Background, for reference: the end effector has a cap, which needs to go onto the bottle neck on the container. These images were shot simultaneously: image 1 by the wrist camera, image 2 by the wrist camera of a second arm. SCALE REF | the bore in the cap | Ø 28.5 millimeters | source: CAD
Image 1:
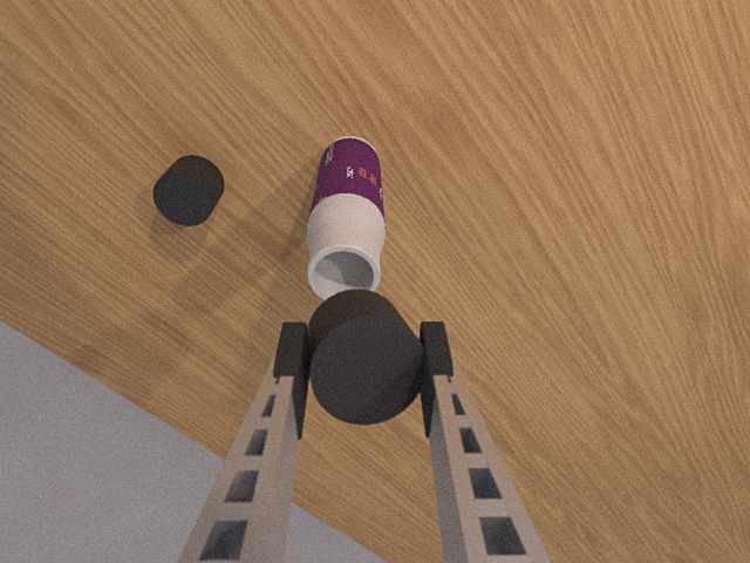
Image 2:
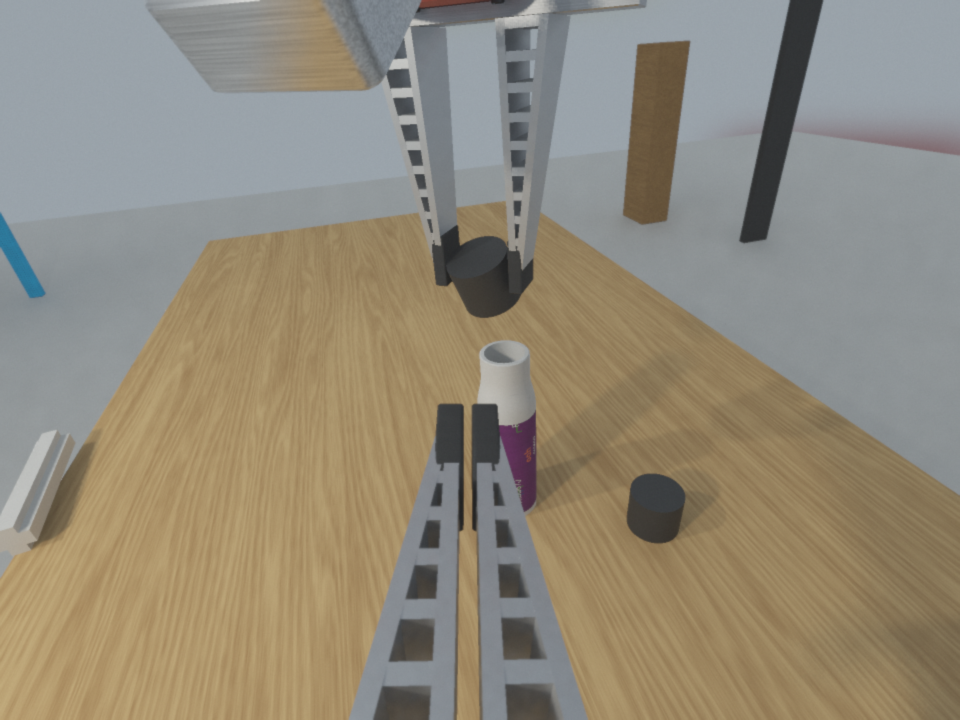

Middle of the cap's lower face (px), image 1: [355, 335]
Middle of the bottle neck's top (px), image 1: [343, 277]
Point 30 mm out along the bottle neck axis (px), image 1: [340, 329]
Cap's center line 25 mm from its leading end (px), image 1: [368, 369]
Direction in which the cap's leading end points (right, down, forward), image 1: [-0.18, -0.24, 0.95]
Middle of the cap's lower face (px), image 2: [493, 296]
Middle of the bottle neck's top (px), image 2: [504, 352]
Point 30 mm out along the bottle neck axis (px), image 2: [502, 302]
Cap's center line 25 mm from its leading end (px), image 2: [477, 259]
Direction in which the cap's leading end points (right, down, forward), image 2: [0.33, 0.63, 0.70]
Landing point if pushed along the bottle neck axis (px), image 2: [496, 350]
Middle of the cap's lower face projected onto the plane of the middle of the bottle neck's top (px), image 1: [356, 277]
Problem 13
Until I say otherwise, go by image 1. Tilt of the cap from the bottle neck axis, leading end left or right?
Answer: Left
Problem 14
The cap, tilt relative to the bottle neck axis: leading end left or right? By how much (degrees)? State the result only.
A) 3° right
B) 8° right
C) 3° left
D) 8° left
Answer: D
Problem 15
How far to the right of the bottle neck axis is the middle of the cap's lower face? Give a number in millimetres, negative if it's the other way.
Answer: +4.9
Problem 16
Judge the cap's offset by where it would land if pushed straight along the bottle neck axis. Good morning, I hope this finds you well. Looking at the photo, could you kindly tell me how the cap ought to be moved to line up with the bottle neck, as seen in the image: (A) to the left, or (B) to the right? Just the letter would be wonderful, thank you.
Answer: A
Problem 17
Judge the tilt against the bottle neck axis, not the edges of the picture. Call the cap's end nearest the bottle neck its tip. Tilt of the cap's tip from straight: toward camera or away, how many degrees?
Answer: Away, 21°
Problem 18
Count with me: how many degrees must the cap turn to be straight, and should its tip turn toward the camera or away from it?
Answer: 21 degrees, toward the camera.
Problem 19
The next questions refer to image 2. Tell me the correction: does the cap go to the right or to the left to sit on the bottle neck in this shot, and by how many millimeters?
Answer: To the right, 4.4 millimeters
